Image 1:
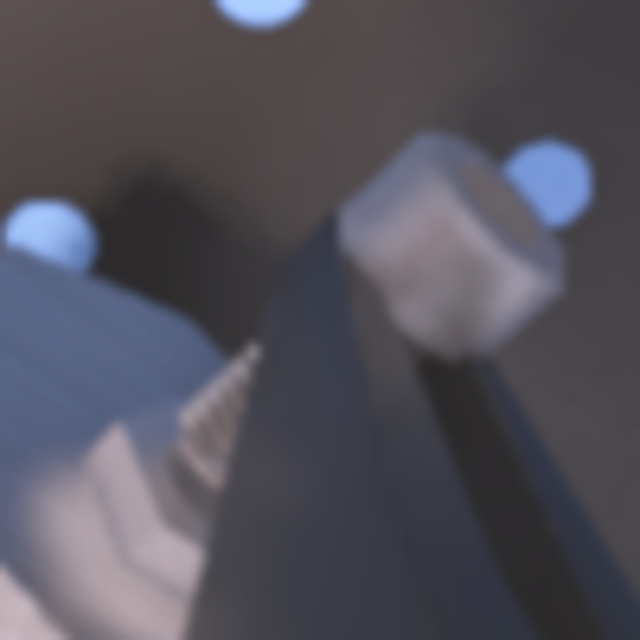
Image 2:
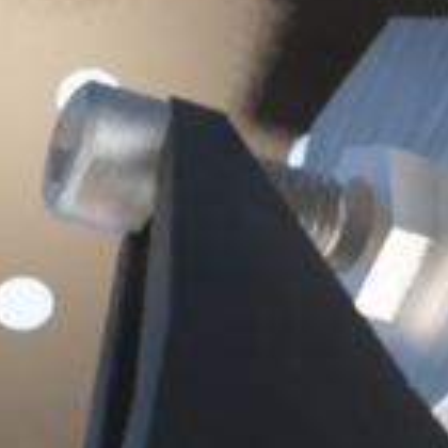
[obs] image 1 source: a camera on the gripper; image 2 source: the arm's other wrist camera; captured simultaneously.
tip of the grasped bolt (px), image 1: [222, 452]
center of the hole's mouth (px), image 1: [220, 492]
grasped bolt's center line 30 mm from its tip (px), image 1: [483, 219]
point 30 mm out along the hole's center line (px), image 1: [477, 244]
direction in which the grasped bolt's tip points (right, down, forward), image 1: [-0.65, 0.67, 0.35]
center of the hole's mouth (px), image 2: [349, 224]
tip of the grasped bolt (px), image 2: [324, 218]
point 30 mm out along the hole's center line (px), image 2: [97, 148]
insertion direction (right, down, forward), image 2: [0.94, 0.30, 0.17]
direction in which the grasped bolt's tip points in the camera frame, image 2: [0.93, 0.29, 0.23]
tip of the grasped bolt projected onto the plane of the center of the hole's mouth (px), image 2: [338, 223]
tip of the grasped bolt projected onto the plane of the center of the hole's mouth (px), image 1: [208, 466]

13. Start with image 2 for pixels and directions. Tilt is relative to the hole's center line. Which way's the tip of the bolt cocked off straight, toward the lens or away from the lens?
Away

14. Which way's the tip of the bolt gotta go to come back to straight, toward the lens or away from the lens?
Toward

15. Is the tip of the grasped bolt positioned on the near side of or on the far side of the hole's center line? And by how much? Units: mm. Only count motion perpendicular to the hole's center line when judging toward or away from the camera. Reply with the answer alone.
far side, 2.8 mm

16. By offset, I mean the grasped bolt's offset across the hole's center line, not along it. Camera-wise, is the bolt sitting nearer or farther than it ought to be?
farther

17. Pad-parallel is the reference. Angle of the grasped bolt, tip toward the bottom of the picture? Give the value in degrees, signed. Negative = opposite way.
1.5

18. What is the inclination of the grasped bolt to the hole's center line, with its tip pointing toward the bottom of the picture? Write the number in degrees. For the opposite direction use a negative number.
-0.9
